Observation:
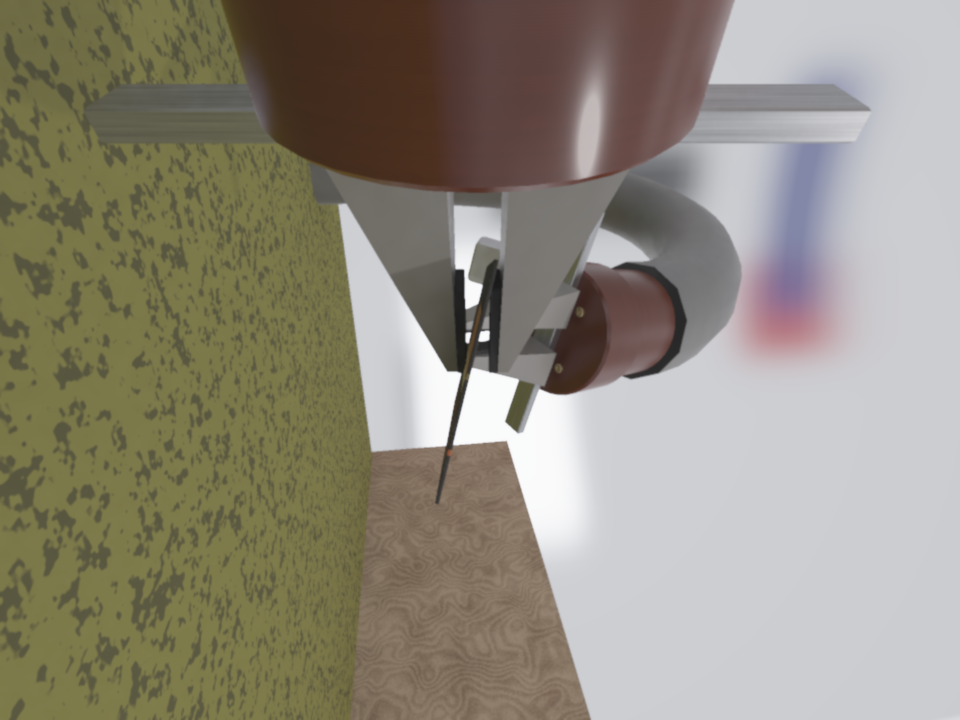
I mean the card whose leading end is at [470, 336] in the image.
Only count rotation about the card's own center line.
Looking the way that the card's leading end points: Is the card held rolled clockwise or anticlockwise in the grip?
clockwise
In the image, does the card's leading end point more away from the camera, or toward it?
away
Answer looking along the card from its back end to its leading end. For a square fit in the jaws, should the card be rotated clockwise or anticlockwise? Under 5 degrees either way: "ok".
anticlockwise
